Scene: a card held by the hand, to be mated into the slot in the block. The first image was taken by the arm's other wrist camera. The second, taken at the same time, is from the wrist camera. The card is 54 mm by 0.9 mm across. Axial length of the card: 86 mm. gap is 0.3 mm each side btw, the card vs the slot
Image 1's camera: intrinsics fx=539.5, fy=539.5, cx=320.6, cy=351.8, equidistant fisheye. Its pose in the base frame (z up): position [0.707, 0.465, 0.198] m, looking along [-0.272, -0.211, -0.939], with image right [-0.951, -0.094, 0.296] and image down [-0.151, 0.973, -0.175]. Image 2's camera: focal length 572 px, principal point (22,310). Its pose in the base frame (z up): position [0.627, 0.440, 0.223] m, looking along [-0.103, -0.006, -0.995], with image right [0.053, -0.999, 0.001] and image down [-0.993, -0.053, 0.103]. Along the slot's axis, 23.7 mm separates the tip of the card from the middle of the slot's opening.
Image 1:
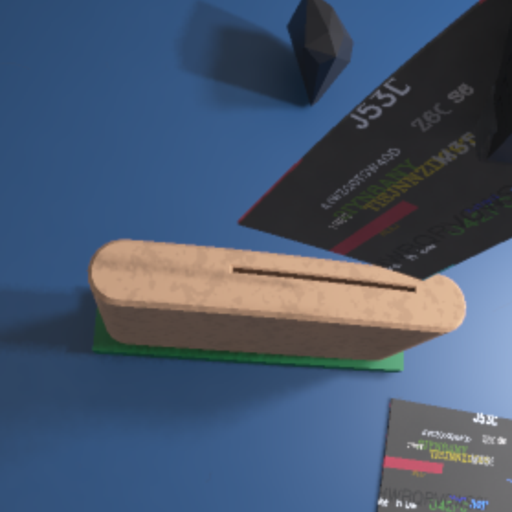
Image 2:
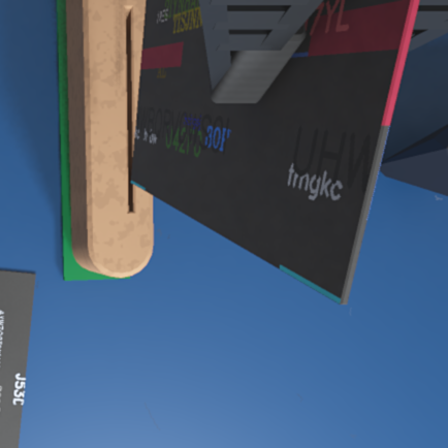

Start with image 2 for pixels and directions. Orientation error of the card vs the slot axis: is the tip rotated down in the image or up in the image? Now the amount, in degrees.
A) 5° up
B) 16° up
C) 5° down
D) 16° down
B
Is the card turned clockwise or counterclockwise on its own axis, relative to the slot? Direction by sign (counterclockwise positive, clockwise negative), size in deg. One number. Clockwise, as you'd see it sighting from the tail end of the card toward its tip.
-2
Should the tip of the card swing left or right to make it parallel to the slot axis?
right
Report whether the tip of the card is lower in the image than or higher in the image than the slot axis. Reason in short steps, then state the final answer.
Tip at (142,65), slot at (129,111)
Gap along the axis ≈ 23.7 mm
Pushed straight in, it lands at (124,93)
Its miss has a component of 17.6 px up in the image
Scale that way ≈ 3.74 px/mm
Offset = 17.6 / 3.74 = 4.7 mm
So: higher
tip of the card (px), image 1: (340,253)
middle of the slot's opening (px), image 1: (328,279)
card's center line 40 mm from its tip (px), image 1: (461,175)
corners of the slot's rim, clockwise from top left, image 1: (235,266), (412,286), (412,291), (235,272)
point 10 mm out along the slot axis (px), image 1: (340,267)
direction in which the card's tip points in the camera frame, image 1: [-0.55, 0.24, 0.80]
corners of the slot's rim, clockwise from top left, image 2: (125,11), (131,11), (133,208), (128,208)
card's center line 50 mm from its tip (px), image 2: (237,56)
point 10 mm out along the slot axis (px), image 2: (137,101)
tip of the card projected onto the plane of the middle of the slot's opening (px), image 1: (312,282)
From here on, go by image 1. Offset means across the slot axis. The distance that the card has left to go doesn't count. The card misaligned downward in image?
Yes
